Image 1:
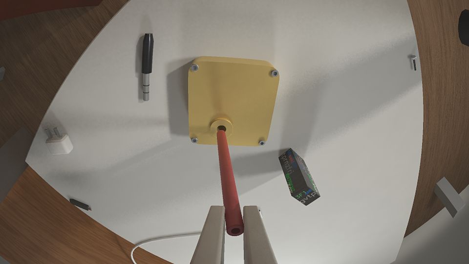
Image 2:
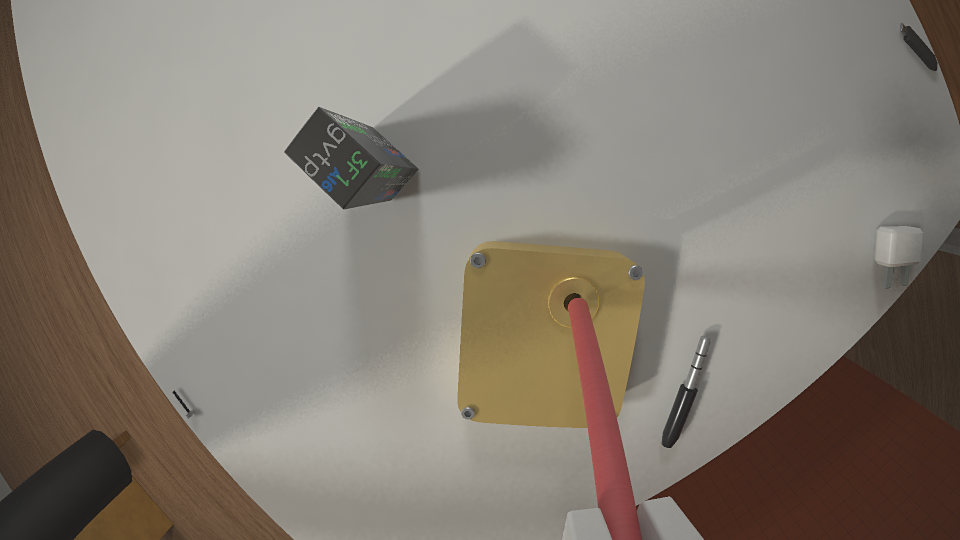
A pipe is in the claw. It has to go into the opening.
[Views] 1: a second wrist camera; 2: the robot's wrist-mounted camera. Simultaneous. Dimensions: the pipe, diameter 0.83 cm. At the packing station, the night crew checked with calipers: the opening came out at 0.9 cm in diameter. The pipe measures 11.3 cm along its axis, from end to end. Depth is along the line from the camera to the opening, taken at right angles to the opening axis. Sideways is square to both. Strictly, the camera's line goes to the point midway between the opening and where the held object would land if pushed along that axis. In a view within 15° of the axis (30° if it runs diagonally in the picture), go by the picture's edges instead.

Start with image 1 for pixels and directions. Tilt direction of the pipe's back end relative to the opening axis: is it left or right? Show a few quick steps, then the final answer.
Tip at (221, 134)
50 mm back along its center line: (225, 161)
If it were straight, that would be at (221, 171)
The difference has a component of 3.5 px right
At about 1.4 px/mm, that's 3.5 / 1.4 = 2.5 mm
Its back end leans asin(2.5 / 50) = 3° that way, so its tip points left
So: Right
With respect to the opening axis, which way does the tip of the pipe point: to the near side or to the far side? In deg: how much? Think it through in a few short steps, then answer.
If it were straight, the pipe would be seen about 33° from end-on
It's seen about 23° from end-on
Its back end leans 33 - 23 = 10° to the near side, so its tip points to the far side
So: Far side, 10°
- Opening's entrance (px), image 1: (221, 129)
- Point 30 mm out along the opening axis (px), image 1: (221, 148)
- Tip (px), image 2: (578, 306)
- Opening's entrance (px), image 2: (574, 303)
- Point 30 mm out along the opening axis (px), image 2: (587, 326)
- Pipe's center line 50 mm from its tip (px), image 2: (594, 381)
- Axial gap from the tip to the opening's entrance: 7.4 mm
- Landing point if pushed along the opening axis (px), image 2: (575, 301)
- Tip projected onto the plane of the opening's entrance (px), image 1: (221, 129)
